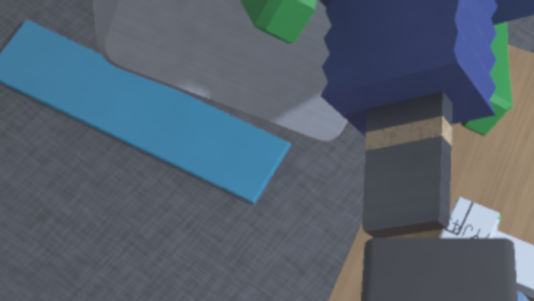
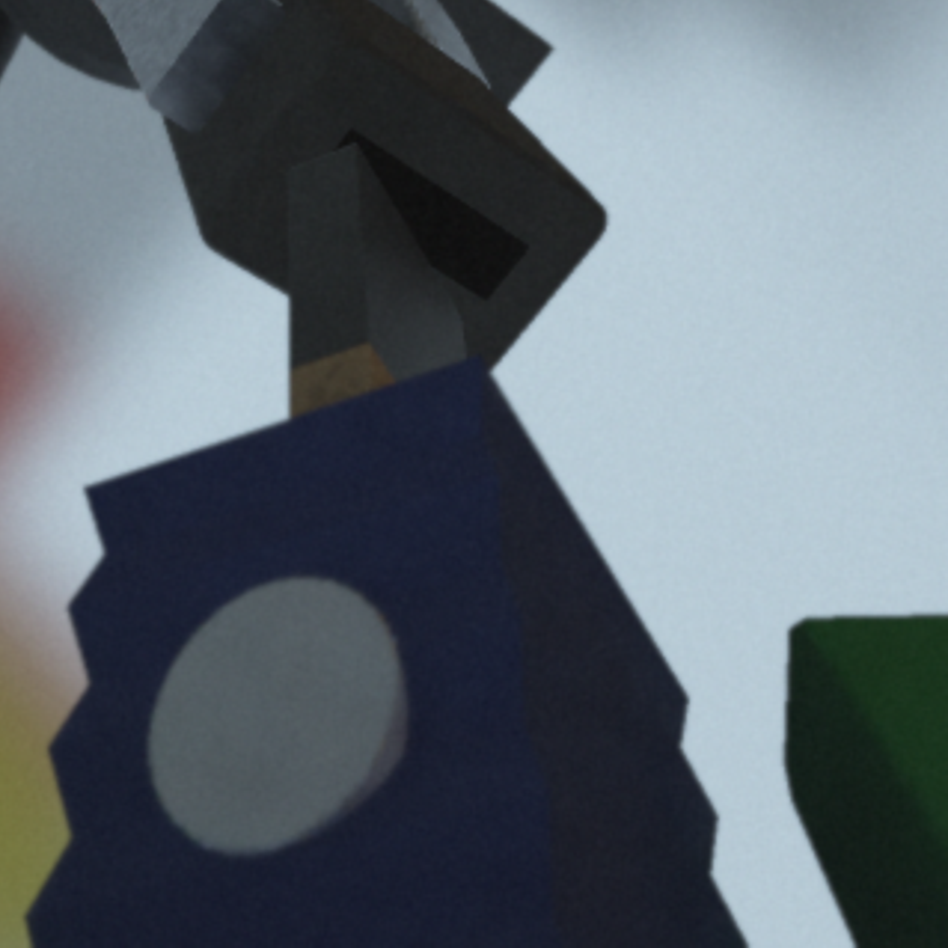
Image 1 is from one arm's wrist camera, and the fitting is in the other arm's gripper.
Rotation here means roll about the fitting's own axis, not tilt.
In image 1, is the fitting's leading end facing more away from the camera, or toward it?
toward
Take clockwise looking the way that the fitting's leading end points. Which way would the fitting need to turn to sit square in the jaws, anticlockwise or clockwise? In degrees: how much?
24° clockwise
